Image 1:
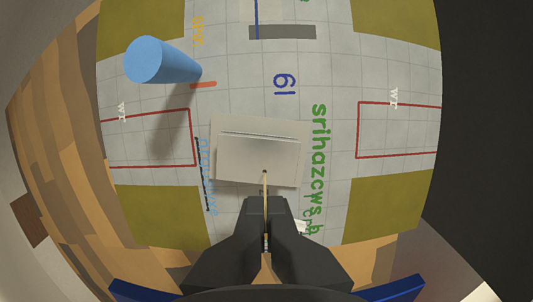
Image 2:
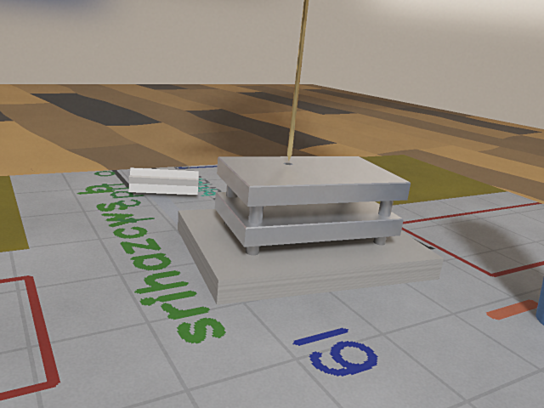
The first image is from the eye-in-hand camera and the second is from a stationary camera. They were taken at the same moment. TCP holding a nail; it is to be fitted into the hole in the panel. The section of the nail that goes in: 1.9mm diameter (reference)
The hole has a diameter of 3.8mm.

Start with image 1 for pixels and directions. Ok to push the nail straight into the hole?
Yes. It's lined up and straight, so push it straight in.
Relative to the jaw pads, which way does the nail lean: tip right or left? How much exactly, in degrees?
0 deg
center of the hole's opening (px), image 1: (264,171)
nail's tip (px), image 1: (264,172)
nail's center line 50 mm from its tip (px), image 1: (265,203)
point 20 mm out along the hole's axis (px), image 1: (264,181)
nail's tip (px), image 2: (288,160)
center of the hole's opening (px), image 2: (288,163)
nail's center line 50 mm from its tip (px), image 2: (302,31)
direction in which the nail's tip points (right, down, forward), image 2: [-0.09, 0.94, 0.33]
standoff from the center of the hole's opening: 1 mm
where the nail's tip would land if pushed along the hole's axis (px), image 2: (288,163)
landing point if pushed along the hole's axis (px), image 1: (264,171)
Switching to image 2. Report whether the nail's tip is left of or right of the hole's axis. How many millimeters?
0 mm
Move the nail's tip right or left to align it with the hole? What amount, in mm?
0 mm
